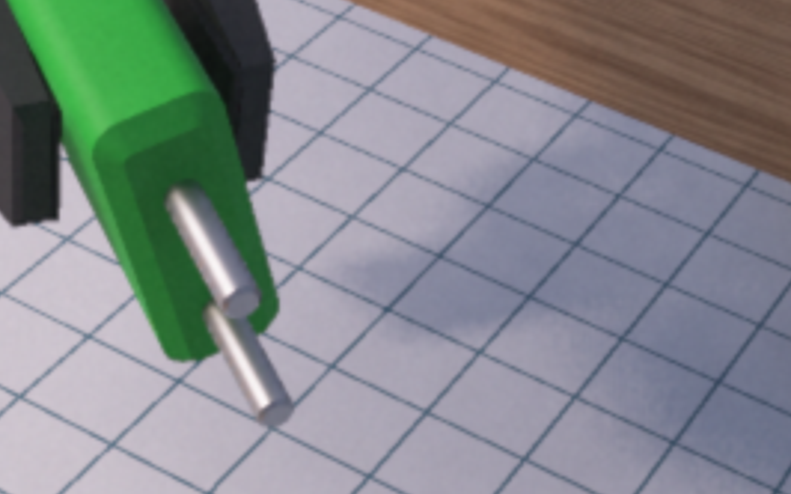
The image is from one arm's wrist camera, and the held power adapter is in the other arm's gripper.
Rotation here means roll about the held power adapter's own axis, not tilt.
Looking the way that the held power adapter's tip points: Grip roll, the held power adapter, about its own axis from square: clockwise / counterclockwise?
clockwise

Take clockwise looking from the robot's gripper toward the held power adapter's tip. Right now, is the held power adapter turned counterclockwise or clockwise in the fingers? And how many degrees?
17° clockwise
